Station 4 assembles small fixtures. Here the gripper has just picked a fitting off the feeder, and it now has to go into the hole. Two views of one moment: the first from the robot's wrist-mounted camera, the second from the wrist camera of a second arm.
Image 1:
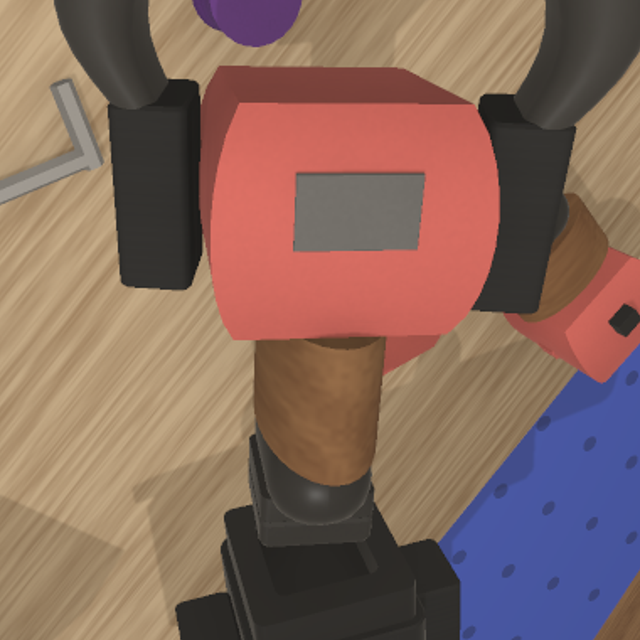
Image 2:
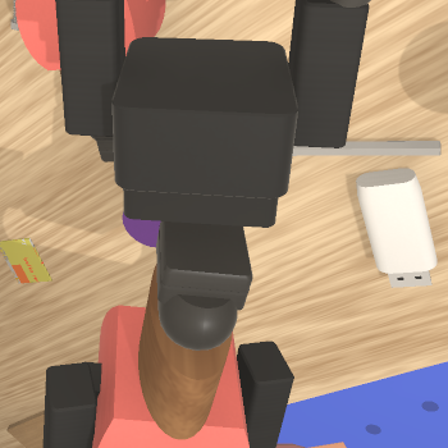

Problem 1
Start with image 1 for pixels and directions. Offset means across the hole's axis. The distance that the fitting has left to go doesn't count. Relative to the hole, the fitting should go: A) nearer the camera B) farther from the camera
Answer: B
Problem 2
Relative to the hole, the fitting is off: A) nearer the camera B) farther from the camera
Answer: A
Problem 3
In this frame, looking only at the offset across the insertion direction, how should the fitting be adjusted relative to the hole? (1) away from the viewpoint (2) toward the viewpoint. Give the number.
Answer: 1
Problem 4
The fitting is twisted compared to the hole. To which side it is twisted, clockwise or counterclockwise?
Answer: Clockwise
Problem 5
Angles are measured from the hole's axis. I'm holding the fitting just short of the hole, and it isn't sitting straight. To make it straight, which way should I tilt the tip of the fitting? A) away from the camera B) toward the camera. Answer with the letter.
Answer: A
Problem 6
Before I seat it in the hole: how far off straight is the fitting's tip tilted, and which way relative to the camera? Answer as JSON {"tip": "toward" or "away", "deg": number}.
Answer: {"tip": "toward", "deg": 4}
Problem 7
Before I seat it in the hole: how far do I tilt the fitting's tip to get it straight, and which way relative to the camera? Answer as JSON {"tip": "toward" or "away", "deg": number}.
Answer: {"tip": "away", "deg": 4}
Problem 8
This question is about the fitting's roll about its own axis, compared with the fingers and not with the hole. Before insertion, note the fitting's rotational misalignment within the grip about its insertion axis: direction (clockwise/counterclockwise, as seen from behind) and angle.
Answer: Counterclockwise, 13°
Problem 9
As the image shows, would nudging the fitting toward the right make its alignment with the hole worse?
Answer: No
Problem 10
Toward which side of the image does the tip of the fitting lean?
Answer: Left
